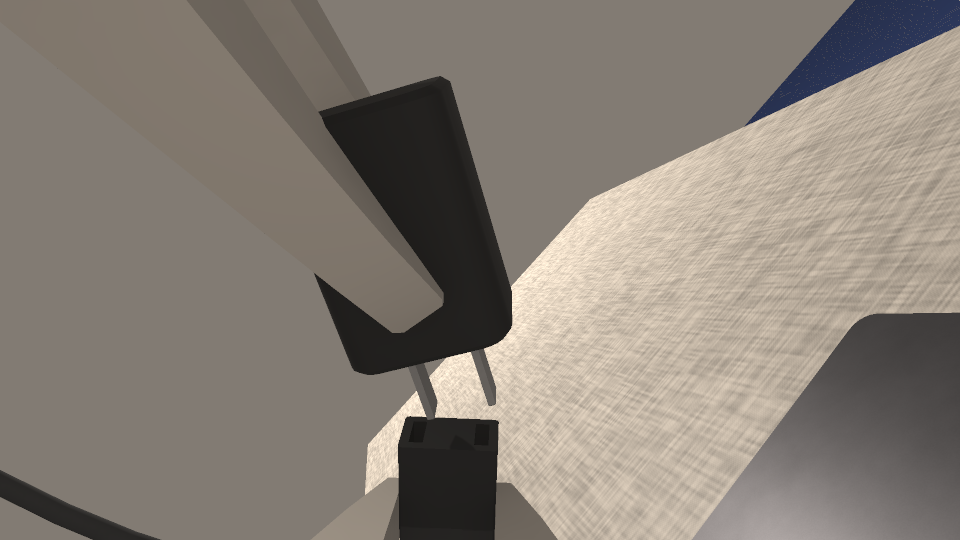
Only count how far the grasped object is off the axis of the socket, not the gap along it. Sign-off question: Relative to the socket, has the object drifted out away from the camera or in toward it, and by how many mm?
Out away from the camera, 4.8 mm

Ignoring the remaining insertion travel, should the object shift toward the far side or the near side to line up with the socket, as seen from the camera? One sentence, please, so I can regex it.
It should shift toward the near side.

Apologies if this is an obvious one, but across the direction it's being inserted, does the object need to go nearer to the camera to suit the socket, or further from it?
nearer

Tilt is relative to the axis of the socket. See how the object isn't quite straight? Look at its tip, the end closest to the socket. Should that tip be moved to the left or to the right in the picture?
Left

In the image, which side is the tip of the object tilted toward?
Right

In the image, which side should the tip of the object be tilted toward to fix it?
Left

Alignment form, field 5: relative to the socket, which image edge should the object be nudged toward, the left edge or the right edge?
Left edge
